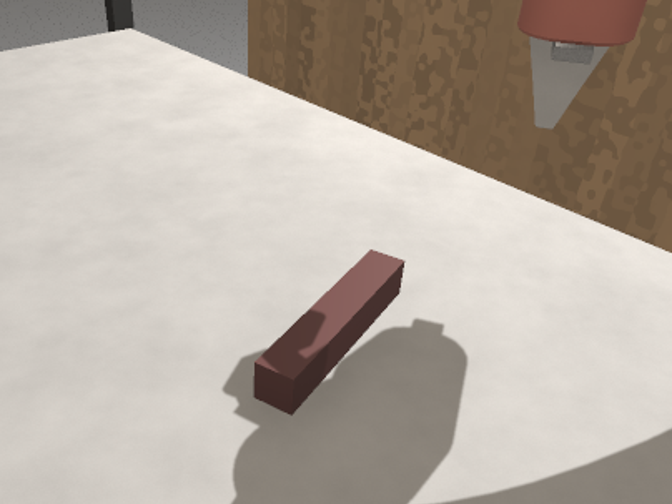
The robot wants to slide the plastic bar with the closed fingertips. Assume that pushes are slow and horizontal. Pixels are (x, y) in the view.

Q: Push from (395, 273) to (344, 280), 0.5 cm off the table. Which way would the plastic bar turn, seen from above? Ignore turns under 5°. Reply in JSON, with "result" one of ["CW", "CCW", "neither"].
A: {"result": "CCW"}
